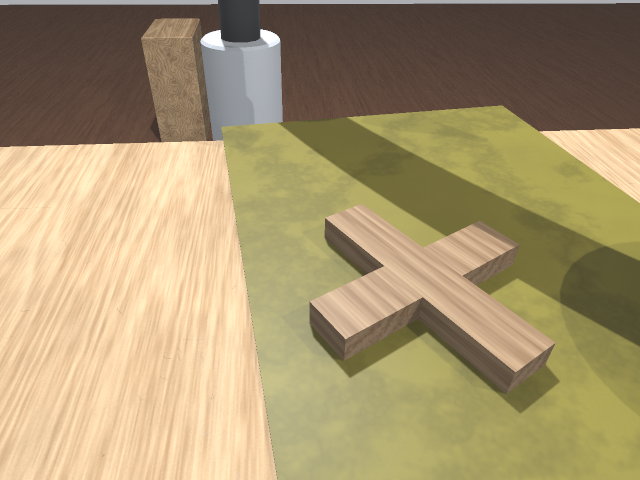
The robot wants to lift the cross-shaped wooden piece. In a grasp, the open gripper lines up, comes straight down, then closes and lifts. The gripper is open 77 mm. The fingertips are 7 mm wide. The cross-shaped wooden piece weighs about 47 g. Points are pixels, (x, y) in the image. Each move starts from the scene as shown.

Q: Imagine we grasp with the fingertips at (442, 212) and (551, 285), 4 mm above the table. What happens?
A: It's held firmly, and lifts cleanly.

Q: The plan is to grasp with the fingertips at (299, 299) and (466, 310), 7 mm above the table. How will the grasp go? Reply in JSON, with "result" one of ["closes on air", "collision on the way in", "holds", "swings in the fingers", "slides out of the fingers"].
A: {"result": "collision on the way in"}

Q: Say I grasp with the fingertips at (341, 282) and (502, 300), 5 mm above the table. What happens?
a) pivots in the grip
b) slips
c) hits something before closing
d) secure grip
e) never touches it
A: d

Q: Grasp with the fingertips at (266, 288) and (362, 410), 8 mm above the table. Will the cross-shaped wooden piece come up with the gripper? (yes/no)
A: no

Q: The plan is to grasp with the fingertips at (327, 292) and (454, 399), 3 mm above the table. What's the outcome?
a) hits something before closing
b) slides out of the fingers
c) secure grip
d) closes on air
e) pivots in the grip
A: c

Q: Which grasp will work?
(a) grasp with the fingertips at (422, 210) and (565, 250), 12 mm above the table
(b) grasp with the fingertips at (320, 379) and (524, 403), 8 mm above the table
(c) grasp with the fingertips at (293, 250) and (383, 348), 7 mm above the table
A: (c)
